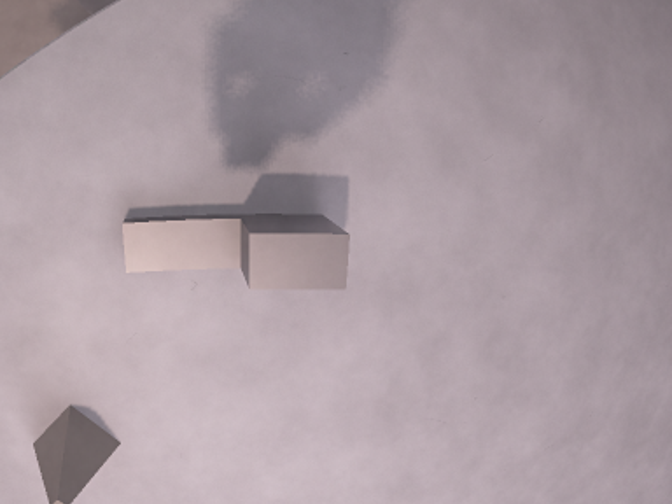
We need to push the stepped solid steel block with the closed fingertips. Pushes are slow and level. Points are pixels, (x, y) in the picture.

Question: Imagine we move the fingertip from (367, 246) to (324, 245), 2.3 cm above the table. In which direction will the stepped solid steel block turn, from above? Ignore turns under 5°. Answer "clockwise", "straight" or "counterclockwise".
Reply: straight
